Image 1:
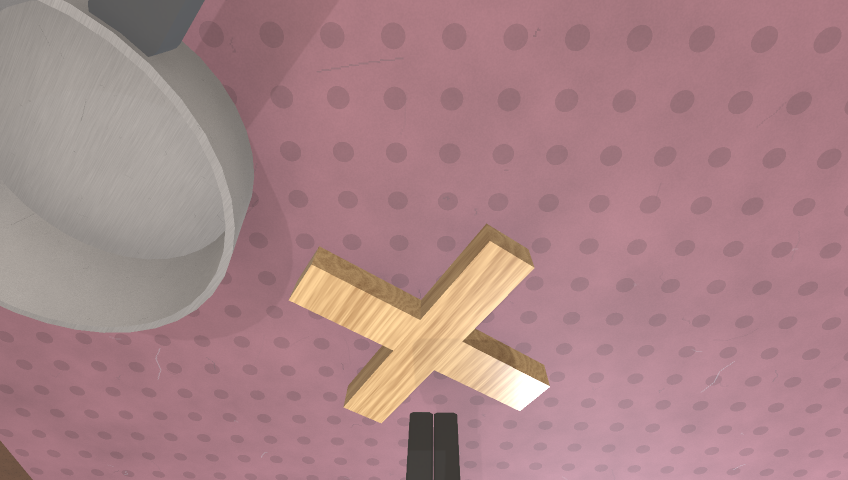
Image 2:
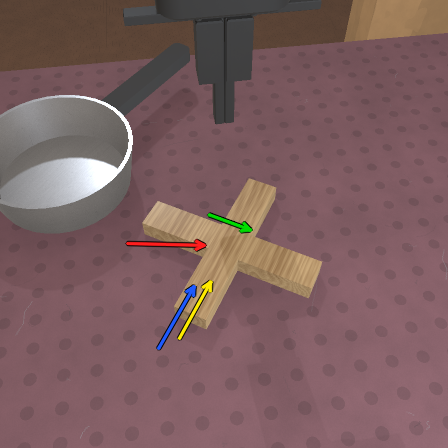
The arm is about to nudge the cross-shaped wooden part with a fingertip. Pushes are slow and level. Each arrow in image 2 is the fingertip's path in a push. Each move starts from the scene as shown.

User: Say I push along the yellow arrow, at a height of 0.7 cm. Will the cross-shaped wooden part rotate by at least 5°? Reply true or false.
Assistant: false

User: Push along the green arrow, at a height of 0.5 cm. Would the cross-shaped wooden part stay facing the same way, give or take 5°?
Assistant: No.

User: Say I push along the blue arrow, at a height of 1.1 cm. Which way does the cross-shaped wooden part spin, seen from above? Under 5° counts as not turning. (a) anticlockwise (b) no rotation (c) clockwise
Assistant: b
